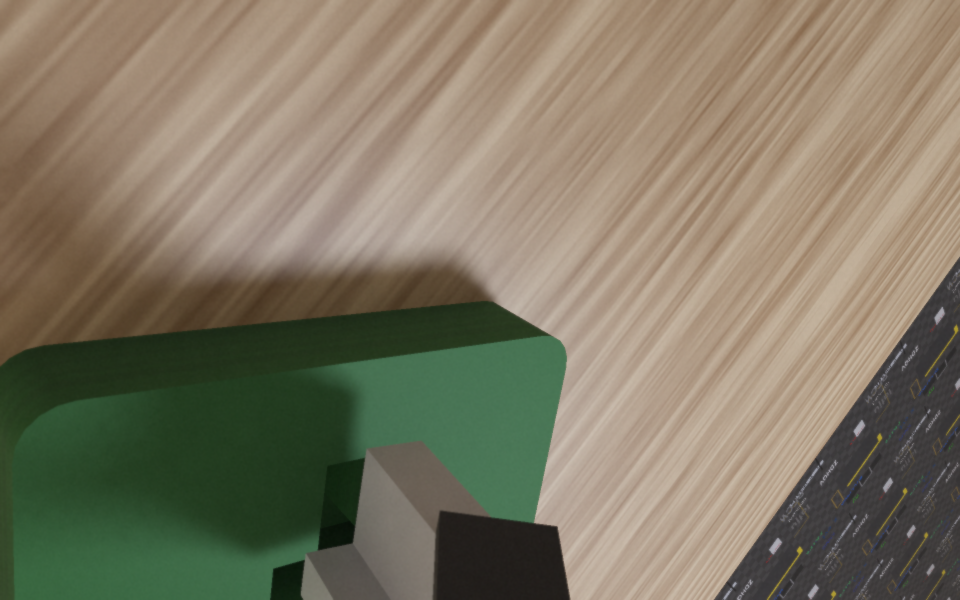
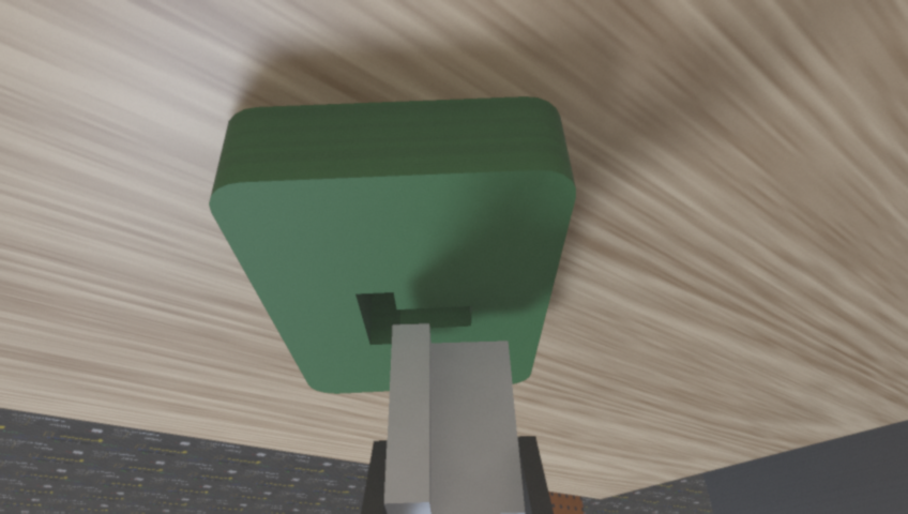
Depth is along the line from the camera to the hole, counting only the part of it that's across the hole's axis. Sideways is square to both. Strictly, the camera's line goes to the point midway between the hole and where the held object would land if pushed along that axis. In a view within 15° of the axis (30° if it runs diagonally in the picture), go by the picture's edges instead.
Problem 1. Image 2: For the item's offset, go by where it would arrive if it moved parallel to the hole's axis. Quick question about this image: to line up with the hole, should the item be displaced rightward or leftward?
It should be displaced leftward.

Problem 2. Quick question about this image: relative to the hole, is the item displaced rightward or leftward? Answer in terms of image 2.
It's displaced rightward.

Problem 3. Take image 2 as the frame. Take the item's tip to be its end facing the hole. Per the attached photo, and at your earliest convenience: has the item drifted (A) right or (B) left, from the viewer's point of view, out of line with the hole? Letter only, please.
A

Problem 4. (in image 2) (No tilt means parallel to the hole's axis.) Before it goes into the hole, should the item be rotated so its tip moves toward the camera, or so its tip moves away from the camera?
It should be rotated so its tip moves toward the camera.

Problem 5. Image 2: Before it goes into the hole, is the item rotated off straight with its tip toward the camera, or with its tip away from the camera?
It's rotated with its tip away from the camera.

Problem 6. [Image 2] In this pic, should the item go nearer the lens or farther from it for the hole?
Nearer

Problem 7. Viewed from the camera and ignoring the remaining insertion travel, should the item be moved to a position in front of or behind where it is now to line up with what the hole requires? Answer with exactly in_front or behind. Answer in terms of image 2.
in_front

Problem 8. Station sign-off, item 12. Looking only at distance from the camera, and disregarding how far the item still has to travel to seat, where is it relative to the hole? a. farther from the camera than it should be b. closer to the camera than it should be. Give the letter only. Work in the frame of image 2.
a
